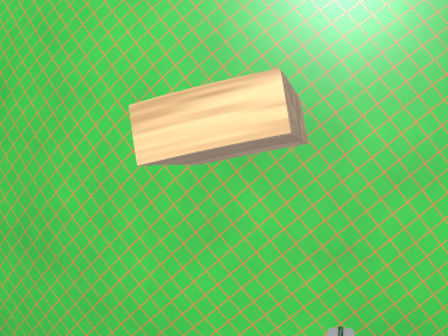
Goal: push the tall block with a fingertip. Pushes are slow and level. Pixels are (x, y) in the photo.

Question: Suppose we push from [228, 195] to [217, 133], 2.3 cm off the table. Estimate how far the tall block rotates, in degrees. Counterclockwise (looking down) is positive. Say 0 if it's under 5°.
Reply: -20
